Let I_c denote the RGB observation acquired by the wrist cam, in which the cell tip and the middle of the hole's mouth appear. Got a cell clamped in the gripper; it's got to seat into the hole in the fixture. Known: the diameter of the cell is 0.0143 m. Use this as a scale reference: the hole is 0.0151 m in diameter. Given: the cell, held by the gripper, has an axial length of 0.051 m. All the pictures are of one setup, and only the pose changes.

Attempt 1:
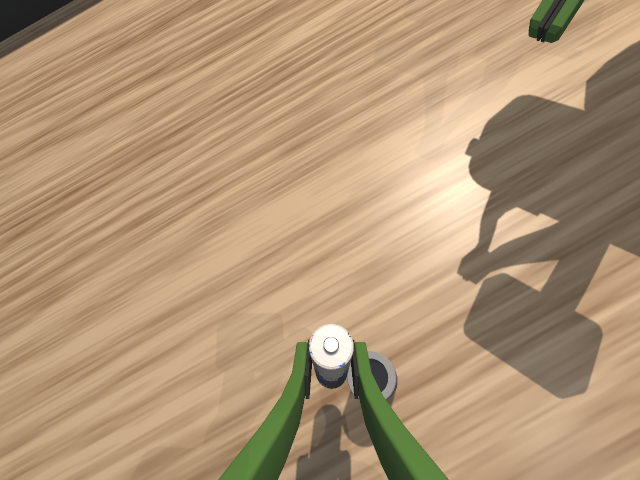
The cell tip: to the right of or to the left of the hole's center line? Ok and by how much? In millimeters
left, 17 mm
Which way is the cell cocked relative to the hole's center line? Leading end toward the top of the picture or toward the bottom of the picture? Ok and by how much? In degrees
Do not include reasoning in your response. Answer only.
down, 5.7°
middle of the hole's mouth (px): (370, 376)
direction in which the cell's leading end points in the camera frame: [0.03, 0.51, 0.86]
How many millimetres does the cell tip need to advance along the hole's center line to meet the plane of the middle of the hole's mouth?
Hard to tell when looking along the axis: roughly 0 to 11 mm. A side view would settle it.

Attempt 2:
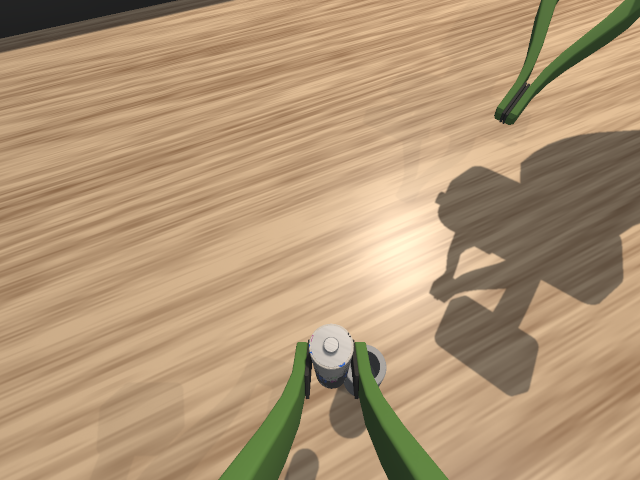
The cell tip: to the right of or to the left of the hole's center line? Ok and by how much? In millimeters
left, 17 mm
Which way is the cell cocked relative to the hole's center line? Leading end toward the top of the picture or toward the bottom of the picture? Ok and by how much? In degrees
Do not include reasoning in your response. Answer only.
up, 3.8°
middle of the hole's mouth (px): (365, 365)
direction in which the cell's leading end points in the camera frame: [0.03, 0.51, 0.86]
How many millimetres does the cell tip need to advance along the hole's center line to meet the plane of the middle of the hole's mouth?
Hard to tell when looking along the axis: roughly 11 to 30 mm. A side view would settle it.

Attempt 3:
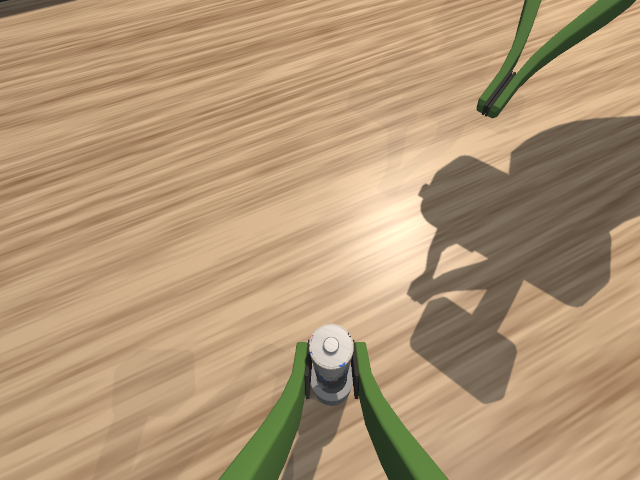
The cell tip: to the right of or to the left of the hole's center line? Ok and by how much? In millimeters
0 mm
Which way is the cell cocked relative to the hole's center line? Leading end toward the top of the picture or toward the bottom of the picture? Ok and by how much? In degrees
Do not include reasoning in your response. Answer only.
0.0°
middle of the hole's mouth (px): (331, 376)
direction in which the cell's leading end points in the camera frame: [0.03, 0.51, 0.86]
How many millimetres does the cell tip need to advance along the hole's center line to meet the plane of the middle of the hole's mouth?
Hard to tell when looking along the axis: roughly 6 to 24 mm. A side view would settle it.

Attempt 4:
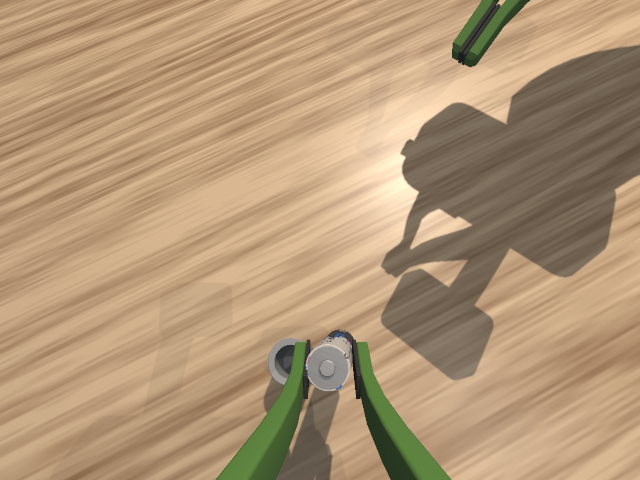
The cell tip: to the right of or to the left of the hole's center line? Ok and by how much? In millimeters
right, 24 mm
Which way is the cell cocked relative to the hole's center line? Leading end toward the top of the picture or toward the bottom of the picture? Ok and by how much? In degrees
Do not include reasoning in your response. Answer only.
up, 10.7°
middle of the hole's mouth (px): (290, 361)
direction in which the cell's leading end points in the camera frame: [0.14, 0.17, 0.98]
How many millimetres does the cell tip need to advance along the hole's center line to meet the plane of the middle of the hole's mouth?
Hard to tell when looking along the axis: roughly 0 to 14 mm. A side view would settle it.

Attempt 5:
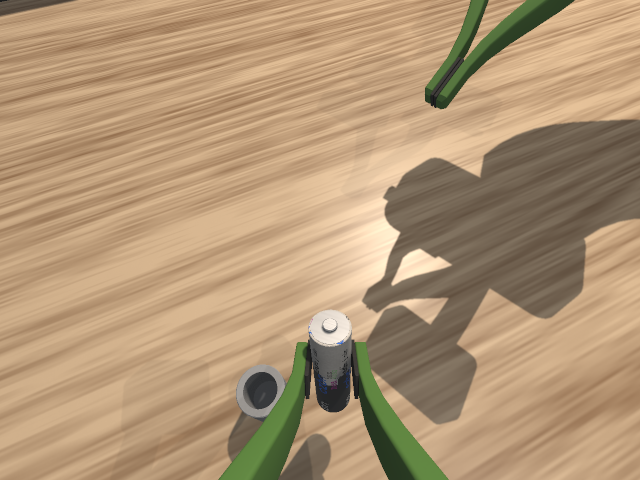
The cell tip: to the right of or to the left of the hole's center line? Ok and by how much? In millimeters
right, 32 mm
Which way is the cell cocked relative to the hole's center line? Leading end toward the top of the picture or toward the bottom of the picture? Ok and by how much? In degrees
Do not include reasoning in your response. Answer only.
down, 16.6°
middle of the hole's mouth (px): (260, 390)
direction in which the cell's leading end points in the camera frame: [0.05, 0.76, 0.65]
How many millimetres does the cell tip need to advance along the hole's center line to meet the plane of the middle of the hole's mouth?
Hard to tell when looking along the axis: roughly 0 to 11 mm. A side view would settle it.

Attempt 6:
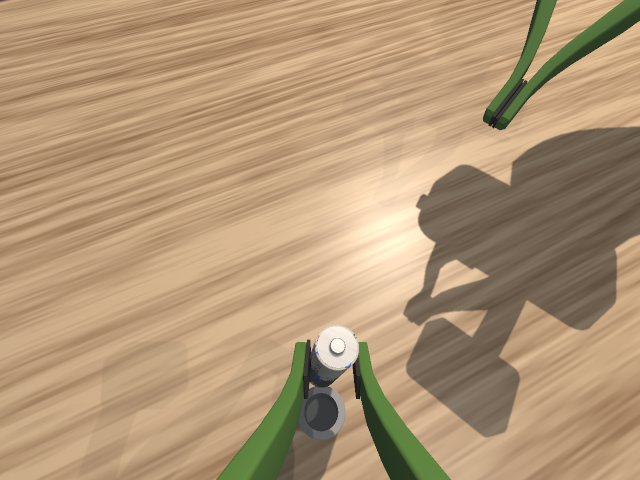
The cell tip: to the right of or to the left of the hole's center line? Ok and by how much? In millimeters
0 mm
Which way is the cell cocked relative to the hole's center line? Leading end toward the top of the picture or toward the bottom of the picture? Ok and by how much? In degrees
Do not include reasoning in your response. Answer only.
up, 0.7°
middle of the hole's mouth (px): (321, 411)
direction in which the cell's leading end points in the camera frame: [-0.10, 0.49, 0.86]
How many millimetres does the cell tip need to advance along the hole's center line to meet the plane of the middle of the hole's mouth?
Hard to tell when looking along the axis: roughly 0 to 16 mm. A side view would settle it.

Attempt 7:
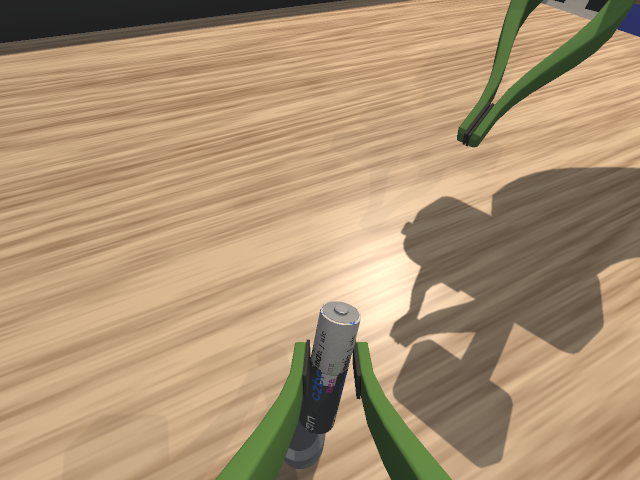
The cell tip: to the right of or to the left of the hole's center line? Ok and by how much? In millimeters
right, 7 mm
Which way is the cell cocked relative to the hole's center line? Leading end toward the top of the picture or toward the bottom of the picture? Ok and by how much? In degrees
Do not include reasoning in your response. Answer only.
down, 29.0°
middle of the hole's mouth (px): (299, 429)
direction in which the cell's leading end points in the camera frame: [-0.17, 0.92, 0.35]
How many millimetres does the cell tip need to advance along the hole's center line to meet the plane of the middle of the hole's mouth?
Hard to tell when looking along the axis: roughly 0 to 16 mm. A side view would settle it.

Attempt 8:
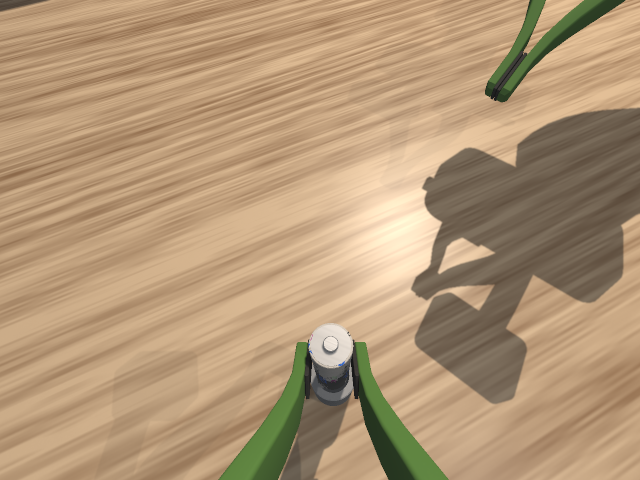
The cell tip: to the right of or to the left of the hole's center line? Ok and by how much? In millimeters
0 mm
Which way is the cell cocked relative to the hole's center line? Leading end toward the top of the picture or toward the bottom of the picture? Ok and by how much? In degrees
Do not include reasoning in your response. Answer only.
down, 0.6°
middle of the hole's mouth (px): (332, 374)
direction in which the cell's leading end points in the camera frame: [0.04, 0.52, 0.85]
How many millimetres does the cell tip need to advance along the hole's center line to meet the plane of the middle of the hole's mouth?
Hard to tell when looking along the axis: roughly 0 to 14 mm. A side view would settle it.
